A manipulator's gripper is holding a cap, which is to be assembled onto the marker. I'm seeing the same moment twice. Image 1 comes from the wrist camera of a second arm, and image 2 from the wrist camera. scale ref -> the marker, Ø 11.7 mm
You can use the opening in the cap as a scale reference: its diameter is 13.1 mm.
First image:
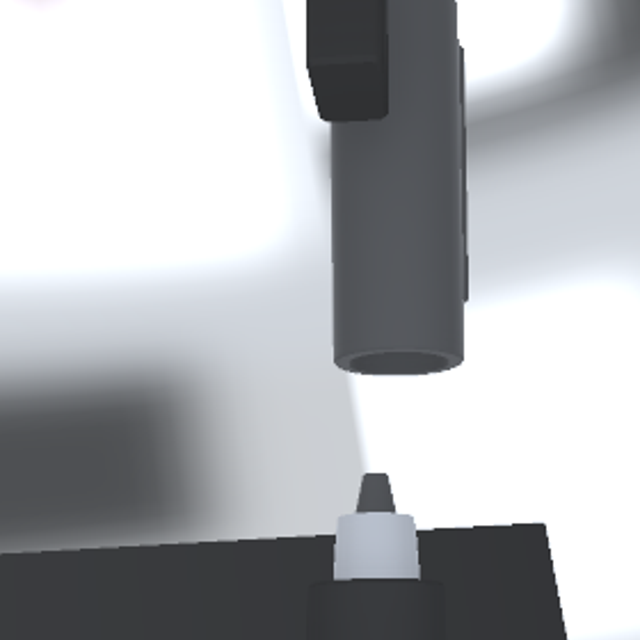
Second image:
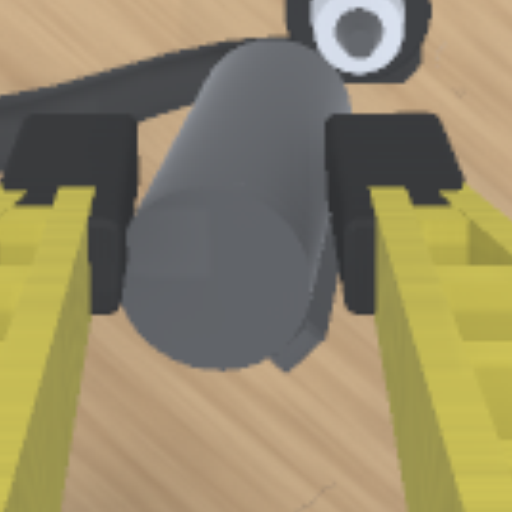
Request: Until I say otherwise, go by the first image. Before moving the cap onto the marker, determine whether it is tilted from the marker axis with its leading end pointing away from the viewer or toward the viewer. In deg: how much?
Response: 5.2 deg away
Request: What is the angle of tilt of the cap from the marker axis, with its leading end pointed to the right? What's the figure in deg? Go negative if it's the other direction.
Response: +0.2
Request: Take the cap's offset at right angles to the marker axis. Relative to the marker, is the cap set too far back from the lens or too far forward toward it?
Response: Too far forward toward the lens, 9.7 mm.
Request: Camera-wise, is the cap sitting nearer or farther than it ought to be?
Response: nearer
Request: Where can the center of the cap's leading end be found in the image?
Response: (398, 363)
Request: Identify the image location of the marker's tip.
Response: (375, 475)
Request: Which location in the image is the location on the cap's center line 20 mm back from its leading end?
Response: (396, 207)
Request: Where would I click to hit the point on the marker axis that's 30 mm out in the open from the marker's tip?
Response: (373, 263)
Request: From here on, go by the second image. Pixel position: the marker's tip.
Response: (360, 45)
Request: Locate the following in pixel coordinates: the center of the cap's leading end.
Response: (275, 110)
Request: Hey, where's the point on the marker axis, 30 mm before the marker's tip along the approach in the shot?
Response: (367, 128)
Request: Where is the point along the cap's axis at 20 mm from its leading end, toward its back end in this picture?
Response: (251, 174)
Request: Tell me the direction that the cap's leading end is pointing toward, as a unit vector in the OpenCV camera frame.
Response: [0.17, -0.22, 0.96]
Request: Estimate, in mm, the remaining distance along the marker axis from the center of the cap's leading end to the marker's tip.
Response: 12.5 mm
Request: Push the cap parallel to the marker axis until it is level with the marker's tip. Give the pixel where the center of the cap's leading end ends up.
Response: (278, 77)
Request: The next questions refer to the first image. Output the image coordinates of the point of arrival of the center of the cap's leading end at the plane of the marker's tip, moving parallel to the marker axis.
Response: (400, 460)
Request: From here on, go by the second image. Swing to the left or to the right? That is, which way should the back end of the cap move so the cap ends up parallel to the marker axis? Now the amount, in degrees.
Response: 5.2 deg right
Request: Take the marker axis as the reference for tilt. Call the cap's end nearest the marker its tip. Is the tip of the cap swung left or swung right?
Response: It's swung right.
